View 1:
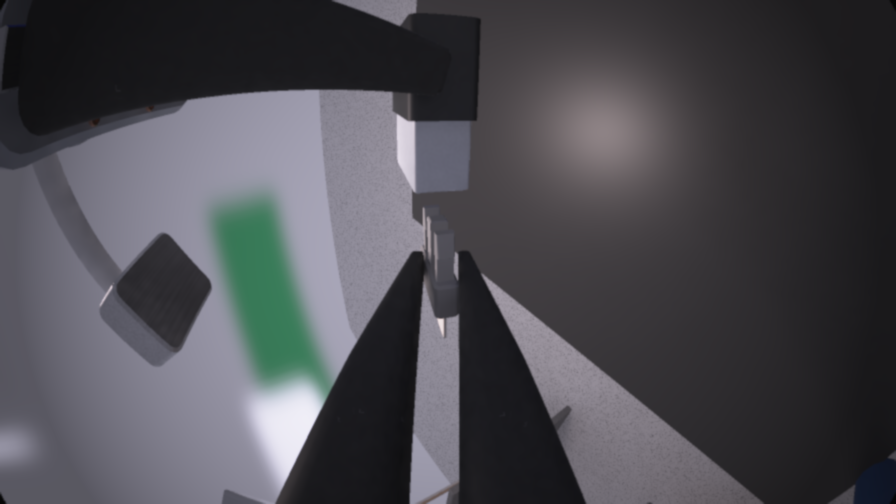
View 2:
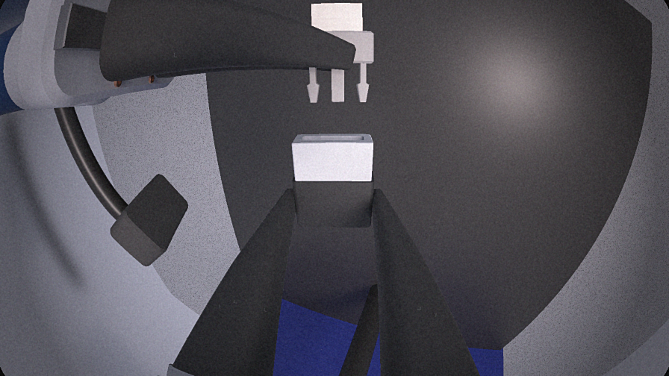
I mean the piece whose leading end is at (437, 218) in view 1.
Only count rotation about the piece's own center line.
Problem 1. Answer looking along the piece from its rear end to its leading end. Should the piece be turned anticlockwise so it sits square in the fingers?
Yes
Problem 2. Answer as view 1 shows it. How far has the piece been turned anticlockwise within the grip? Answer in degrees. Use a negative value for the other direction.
+15
